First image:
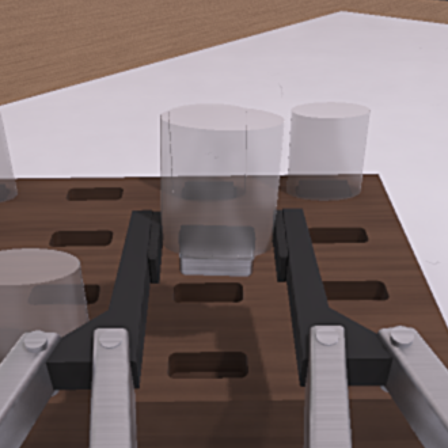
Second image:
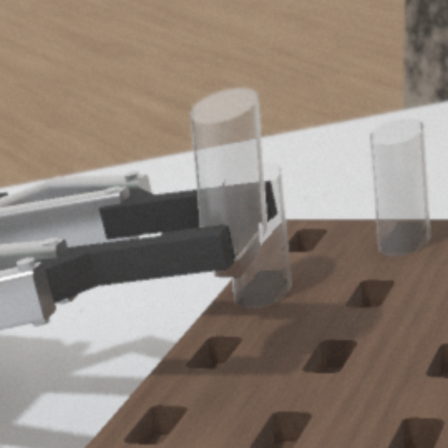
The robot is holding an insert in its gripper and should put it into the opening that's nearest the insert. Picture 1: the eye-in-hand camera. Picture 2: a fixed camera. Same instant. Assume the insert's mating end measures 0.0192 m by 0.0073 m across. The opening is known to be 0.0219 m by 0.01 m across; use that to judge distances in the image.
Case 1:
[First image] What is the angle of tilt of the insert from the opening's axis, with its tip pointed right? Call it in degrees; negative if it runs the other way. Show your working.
Tip at (216, 267)
30 mm back along its center line: (220, 165)
If it were straight, that would be at (214, 167)
The difference has a component of 6.1 px right
At about 4.16 px/mm, that's 6.1 / 4.16 = 1.5 mm
Its tail end leans asin(1.5 / 30) = 3° that way, so its tip points left
=> -3
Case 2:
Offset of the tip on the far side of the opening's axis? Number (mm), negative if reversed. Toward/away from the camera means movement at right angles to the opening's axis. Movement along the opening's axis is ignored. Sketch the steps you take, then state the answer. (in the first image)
The first image: tip at (216, 267), opening at (207, 364)
The second image: tip at (237, 263), opening at (214, 352)
Let g be the gap along the axis, d the offset away from the first image's camera, and s the offset to the right in the first image
s ≈ 2.7 mm
In the first image it looks 24.9 mm out along the axis: 0.7 g + 0.71 d - 0.01 s = 24.9
In the second image it looks 21.7 mm out along the axis: 0.93 g - 0.12 d - 0.35 s = 21.7
Solving: g = 25.6 mm, d = 9.8 mm
=> +9.8
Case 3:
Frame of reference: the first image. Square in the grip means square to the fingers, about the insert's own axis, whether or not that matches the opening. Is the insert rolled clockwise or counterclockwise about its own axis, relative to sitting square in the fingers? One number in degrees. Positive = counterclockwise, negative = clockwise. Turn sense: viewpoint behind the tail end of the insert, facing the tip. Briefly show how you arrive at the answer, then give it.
Across its tip, its midline runs from (181, 267) to (250, 268)
Square in the fingers, that would run from (181, 266) to (250, 268)
So it's rolled about 0°
=> 0
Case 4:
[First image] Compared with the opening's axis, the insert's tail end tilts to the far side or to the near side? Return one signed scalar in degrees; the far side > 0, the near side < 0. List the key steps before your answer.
If it were straight, the insert would be seen about 53° from end-on
It's seen about 55° from end-on
Its tail end leans 55 - 53 = 2° to the far side, so its tip points to the near side
=> +2
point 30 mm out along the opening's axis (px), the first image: (205, 277)
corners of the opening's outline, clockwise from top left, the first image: (168, 352), (247, 351), (248, 378), (166, 379)
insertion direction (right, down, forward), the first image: [0.01, 0.84, 0.54]
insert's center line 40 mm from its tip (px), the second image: (225, 113)
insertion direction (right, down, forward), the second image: [0.13, 0.94, 0.30]
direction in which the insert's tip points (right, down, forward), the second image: [0.11, 0.93, 0.36]
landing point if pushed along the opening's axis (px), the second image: (247, 357)
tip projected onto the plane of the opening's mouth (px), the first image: (217, 340)
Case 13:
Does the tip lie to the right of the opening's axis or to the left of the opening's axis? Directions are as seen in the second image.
right
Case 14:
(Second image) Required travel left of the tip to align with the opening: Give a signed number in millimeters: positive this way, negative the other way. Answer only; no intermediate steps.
+8.2
